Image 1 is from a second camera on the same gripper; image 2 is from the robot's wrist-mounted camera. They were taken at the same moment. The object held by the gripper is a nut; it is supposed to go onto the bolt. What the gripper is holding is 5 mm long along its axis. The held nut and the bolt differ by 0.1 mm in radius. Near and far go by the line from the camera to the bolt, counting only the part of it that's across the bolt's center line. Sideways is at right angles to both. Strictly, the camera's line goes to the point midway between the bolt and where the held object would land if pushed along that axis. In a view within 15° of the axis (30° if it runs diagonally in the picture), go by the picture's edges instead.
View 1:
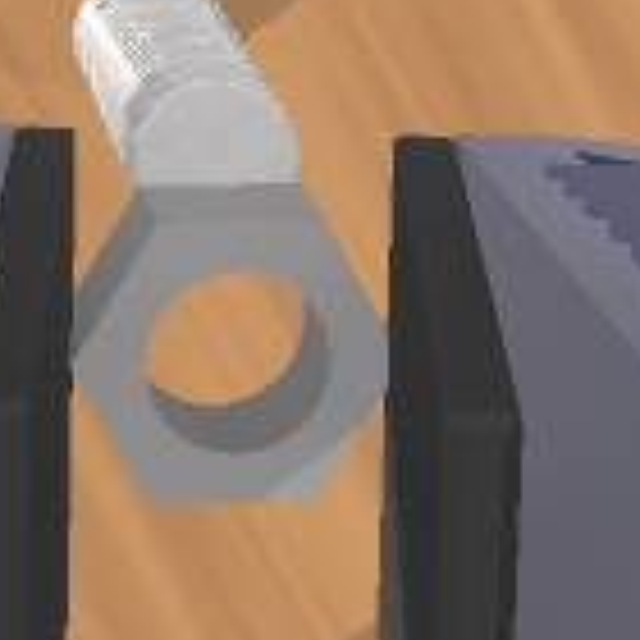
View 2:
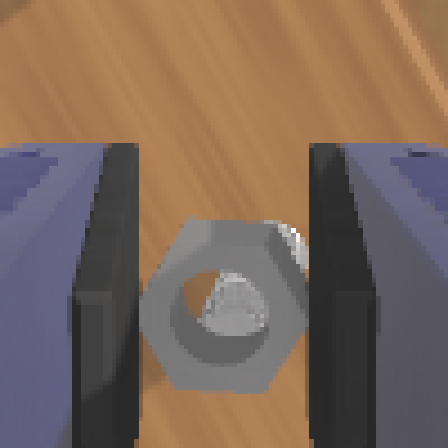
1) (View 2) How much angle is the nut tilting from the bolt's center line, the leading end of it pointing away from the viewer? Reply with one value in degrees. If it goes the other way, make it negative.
-1
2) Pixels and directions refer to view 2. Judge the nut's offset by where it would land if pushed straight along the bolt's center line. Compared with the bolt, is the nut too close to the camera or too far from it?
Too close
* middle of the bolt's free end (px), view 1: (215, 161)
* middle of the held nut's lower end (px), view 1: (215, 318)
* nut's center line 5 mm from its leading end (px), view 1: (237, 362)
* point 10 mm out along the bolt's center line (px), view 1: (257, 242)
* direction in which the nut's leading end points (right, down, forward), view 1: [-0.15, -0.17, 0.97]
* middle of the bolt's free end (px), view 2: (233, 352)
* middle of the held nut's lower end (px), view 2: (231, 290)
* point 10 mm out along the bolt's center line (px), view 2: (211, 412)
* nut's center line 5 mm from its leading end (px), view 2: (219, 318)
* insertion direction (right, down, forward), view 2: [0.14, -0.18, 0.97]
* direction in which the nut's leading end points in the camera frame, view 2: [0.15, -0.19, 0.97]
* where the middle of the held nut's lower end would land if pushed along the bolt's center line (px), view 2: (235, 280)
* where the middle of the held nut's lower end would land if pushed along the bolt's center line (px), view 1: (207, 300)
